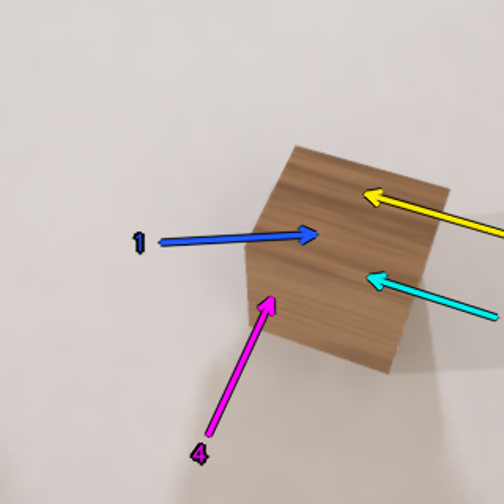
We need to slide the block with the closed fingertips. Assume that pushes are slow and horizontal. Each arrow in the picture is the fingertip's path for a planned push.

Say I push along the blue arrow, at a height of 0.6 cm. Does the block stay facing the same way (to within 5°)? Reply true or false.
false
